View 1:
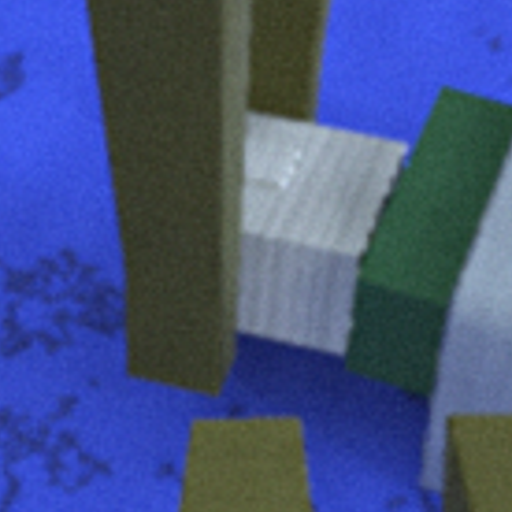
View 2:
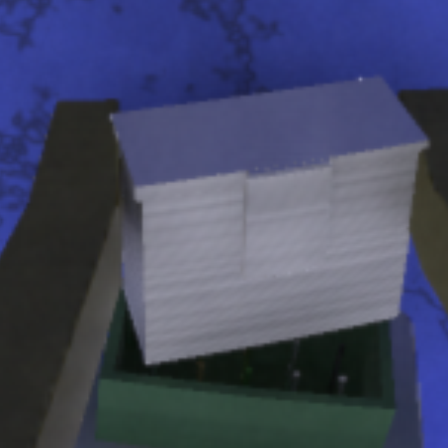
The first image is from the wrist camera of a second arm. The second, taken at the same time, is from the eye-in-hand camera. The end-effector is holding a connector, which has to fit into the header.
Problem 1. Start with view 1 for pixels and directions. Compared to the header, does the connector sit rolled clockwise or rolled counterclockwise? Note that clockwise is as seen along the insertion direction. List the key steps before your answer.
Across its leading end, its midline runs from (371,291) to (386,197)
Matched to the header, that would run from (375,280) to (382,207)
So it's rolled about 18° counterclockwise
Answer: Counterclockwise

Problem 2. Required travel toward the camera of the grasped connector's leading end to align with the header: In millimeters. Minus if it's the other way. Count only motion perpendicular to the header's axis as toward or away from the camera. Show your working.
View 1: leading end at (378,244), header at (394,223)
View 2: leading end at (259,306), header at (251,344)
Let g be the gap along the axis, d the offset away from view 1's camera, and s the offset downward in view 1
s ≈ 3.2 mm
In view 1 it looks 1.1 mm out along the axis: 0.99 g - 0.14 d = 1.1
In view 2 it looks 5.2 mm out along the axis: 0.7 g + 0.57 d + 0.43 s = 5.2
Solving: g = 1.8 mm, d = 4.6 mm
Answer: 4.6

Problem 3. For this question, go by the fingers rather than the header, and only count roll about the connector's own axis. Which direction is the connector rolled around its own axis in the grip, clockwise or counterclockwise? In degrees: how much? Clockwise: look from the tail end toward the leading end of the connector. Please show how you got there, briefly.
Across its leading end, its midline runs from (371,291) to (386,197)
Square in the fingers, that would run from (374,285) to (383,202)
So it's rolled about 11° counterclockwise
Answer: Counterclockwise, 11°

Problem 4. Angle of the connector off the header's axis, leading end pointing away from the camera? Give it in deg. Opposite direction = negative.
2

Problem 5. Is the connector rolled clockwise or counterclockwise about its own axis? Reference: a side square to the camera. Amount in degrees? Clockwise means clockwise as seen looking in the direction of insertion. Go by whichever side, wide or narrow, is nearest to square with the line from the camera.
Clockwise, 30°

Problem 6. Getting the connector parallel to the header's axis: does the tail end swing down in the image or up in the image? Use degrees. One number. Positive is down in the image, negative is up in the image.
-5

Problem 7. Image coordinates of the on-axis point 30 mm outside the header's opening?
(179,159)

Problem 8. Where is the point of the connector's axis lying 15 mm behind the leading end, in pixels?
(269,221)

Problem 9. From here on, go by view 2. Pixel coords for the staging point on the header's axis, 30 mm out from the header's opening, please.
(284,158)

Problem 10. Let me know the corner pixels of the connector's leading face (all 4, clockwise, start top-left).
(123,290), (358,250), (397,318), (146,366)

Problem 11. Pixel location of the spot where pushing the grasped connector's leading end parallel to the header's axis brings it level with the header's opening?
(257,315)

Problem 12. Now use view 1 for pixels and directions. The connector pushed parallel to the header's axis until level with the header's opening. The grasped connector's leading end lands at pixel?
(391,248)
